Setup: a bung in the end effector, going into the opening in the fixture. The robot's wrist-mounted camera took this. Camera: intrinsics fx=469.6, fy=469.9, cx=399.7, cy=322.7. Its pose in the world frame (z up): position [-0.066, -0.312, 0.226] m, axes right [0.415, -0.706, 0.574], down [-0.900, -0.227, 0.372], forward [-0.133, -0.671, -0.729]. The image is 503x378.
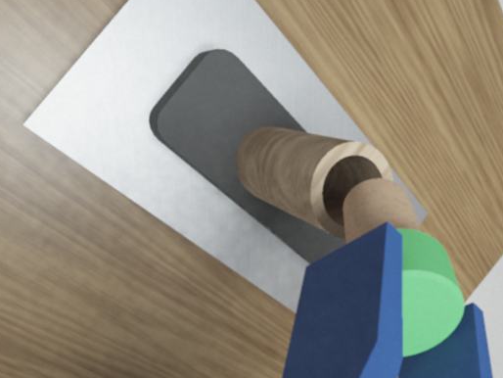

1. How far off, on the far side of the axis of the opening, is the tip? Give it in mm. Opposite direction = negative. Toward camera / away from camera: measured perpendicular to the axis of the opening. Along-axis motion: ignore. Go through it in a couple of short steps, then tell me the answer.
Tip at (376, 208), opening at (354, 192)
Gap along the axis ≈ 13.9 mm
Pushed straight in, it lands at (353, 199)
Its miss has a component of 0.9 px away from the camera
Scale that way ≈ 2.75 px/mm
Offset = 0.9 / 2.75 = 0.3 mm
=> +0.3
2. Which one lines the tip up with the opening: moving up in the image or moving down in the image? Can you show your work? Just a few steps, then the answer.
Tip at (376, 208), opening at (354, 192)
Gap along the axis ≈ 13.9 mm
Pushed straight in, it lands at (353, 199)
Its miss has a component of 7.3 px down in the image
Scale that way ≈ 3.26 px/mm
Offset = 7.3 / 3.26 = 2.2 mm
=> Up
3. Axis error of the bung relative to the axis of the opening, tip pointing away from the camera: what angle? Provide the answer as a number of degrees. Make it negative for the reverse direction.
+14
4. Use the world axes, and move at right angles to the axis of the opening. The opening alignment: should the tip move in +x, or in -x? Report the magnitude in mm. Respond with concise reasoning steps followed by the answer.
Move down in the image ≈ -2.2 mm, along [-0.99, -0.13, 0.00]
Move away from the camera ≈ -0.3 mm, along [0.13, -0.99, 0.00]
x: -2.2 × -0.99 + -0.3 × 0.13 = 2.1 mm
=> +x, 2.1 mm
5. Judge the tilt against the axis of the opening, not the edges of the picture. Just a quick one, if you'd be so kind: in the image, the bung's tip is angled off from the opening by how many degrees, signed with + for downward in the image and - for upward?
-30°
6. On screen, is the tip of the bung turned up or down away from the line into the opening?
up
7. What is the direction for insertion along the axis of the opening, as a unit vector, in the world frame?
[0.00, 0.00, -1.00]
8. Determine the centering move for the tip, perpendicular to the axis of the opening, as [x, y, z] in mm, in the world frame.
[2.2, 0.6, 0.0]
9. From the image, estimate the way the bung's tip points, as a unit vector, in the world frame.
[0.52, -0.14, -0.84]
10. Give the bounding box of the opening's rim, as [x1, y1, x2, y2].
[322, 155, 383, 227]
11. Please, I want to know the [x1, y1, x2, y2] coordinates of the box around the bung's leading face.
[343, 178, 409, 235]
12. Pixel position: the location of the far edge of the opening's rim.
(381, 202)
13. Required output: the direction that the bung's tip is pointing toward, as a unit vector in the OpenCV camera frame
[-0.17, -0.75, 0.64]
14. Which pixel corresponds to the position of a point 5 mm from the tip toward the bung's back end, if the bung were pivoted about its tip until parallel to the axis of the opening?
(386, 211)
